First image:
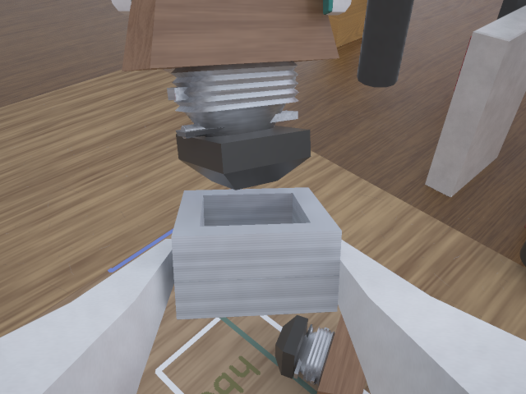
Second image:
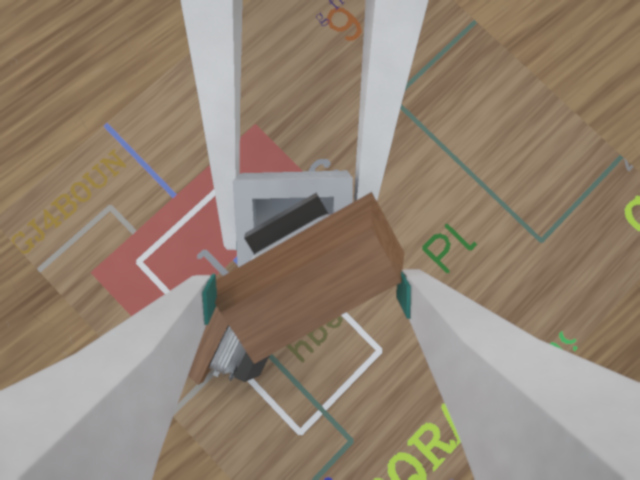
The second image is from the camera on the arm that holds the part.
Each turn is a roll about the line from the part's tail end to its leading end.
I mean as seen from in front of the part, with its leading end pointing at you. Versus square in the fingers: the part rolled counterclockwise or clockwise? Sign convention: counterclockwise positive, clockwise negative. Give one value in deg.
-28.0
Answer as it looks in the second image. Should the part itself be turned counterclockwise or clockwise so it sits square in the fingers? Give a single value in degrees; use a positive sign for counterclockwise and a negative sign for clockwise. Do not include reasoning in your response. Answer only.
-28.0
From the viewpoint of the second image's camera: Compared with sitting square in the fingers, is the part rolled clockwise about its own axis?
No
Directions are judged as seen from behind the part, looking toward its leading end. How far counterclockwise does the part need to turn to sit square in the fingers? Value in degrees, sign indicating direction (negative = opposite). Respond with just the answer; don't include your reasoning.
-28.0
